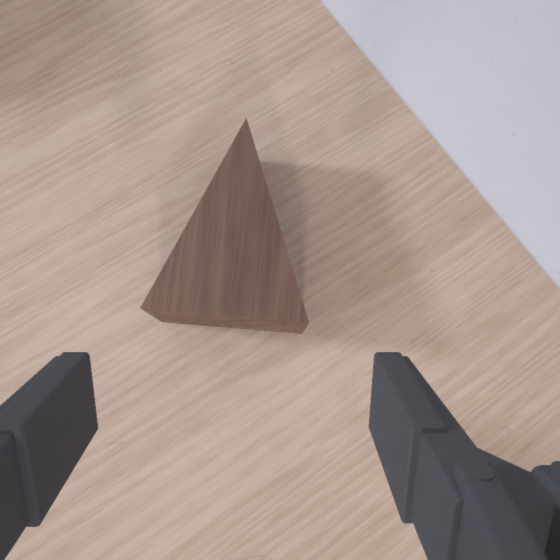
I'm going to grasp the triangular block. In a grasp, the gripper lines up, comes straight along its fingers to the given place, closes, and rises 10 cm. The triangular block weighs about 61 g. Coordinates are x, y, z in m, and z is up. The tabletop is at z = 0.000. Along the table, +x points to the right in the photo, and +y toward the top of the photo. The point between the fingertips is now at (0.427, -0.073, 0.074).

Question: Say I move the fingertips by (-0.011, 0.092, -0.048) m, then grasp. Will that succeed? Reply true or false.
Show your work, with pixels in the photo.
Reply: Open fingertips: (129, 172) and (311, 174)
Their height above the table: 0.026 m
Way in: clear.
The fingers overlap it by 0.019 m from their tips.
Width at the pads: 0.029 m
Once gripped, the pads press on it about 25° from head-on.
Weight: about 61 g
Center of mass: (235, 257)
The pads can hold that.
Answer: true

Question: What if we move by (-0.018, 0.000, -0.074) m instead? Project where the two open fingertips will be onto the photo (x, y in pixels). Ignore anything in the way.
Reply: (115, 389) and (294, 389)

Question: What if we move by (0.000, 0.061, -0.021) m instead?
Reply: (132, 215) and (350, 217)

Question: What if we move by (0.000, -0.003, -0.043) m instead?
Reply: (136, 399) and (346, 398)

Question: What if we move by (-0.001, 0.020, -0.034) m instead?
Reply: (131, 336) and (345, 336)

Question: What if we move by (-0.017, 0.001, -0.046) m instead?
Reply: (95, 388) and (301, 387)
